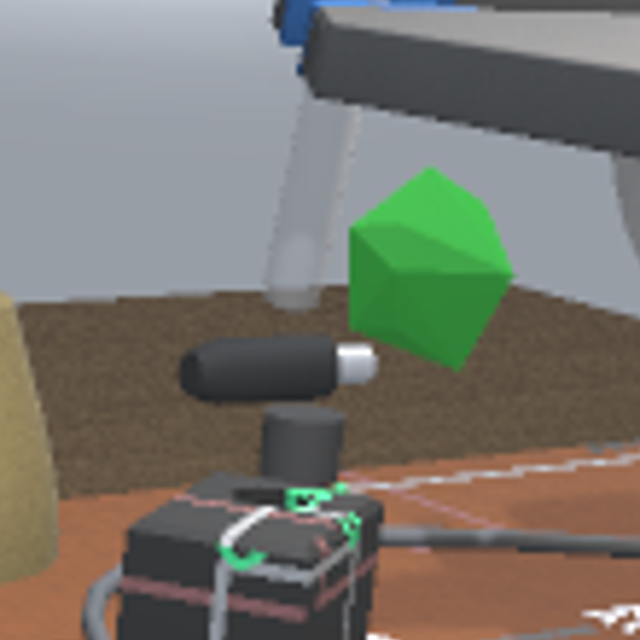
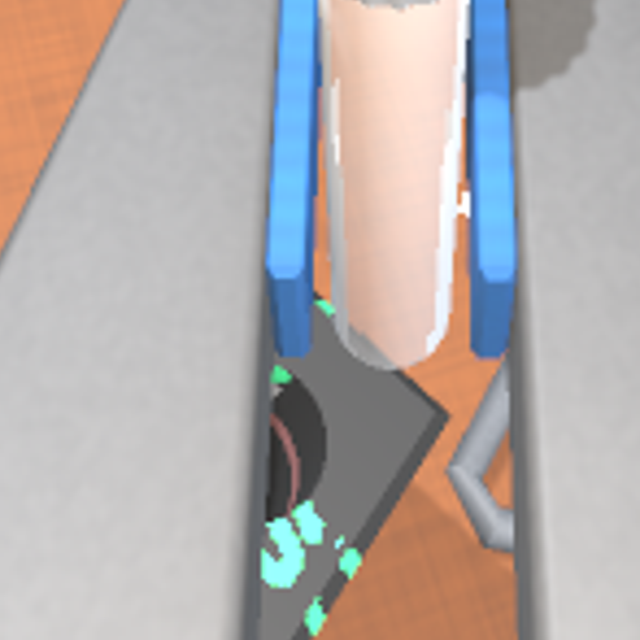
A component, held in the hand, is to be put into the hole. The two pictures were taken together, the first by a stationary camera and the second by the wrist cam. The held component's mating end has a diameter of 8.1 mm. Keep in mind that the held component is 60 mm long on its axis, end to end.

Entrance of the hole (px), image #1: [271, 497]
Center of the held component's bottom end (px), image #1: [289, 298]
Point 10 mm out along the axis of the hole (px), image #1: [279, 428]
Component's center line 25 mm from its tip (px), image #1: [325, 133]
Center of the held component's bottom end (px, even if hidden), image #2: [391, 312]
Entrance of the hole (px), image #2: [257, 439]
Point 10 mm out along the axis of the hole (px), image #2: [292, 397]
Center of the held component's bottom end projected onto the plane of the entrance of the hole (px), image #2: [279, 441]
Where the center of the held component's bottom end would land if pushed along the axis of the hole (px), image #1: [266, 494]
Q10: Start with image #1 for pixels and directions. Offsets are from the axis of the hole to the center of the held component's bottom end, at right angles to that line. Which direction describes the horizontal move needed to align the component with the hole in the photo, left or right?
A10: Right
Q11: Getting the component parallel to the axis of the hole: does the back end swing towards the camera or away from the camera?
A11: Away
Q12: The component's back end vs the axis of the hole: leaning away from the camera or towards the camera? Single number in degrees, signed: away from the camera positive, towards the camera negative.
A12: -17.5
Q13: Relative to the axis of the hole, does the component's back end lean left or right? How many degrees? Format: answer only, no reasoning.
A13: Right, 5.2°
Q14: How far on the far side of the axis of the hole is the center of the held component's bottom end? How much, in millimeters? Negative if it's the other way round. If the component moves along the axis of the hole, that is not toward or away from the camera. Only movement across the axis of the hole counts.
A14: 2
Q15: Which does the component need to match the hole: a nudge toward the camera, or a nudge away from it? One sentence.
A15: It needs a nudge toward the camera.
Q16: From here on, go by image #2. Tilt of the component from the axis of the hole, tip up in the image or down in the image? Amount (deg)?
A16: Down, 0.5°
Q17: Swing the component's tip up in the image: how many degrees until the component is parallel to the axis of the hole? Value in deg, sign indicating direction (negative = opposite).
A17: 0.5
